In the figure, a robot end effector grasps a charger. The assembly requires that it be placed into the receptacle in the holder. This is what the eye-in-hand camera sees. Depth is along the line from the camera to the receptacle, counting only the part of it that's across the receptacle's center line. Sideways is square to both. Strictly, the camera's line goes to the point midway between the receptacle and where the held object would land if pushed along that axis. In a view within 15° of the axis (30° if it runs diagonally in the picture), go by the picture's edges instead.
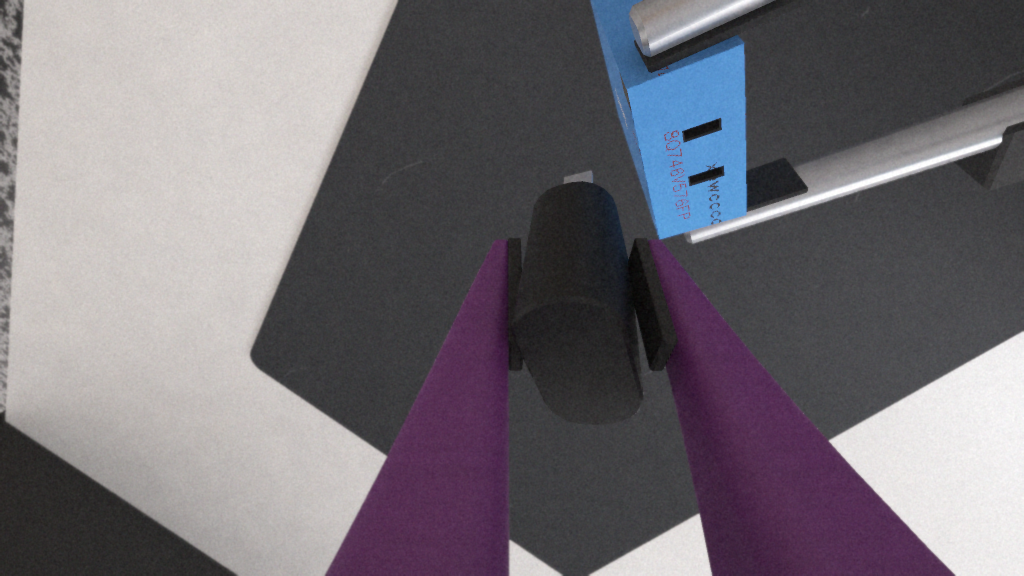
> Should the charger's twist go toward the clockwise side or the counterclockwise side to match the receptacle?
counterclockwise
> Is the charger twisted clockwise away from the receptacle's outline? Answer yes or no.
Yes
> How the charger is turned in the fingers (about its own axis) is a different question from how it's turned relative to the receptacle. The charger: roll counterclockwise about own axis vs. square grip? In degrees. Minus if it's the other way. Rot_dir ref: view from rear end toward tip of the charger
20
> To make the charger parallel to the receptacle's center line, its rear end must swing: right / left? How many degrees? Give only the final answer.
4 deg right
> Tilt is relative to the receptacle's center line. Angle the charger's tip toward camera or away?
toward
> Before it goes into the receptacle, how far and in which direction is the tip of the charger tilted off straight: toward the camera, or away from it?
11° away from the camera
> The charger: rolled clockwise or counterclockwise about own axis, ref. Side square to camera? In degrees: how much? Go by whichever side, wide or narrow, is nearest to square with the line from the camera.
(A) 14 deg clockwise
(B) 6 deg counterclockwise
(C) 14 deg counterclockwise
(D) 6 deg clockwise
C
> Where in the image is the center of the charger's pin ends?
(585, 199)
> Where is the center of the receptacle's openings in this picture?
(704, 154)
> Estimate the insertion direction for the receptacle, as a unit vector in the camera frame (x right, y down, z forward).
[-0.01, -0.76, 0.65]
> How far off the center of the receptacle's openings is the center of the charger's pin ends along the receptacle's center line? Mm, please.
3 mm
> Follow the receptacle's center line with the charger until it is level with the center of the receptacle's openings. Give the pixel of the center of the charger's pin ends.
(583, 192)
